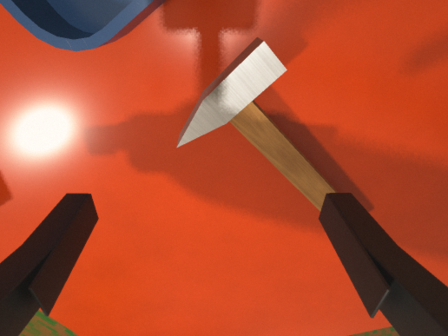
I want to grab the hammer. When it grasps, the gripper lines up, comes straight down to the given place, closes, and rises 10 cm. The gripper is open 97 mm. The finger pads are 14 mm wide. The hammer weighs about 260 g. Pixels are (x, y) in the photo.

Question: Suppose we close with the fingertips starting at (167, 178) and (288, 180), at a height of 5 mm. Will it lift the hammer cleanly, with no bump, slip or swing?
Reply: No.
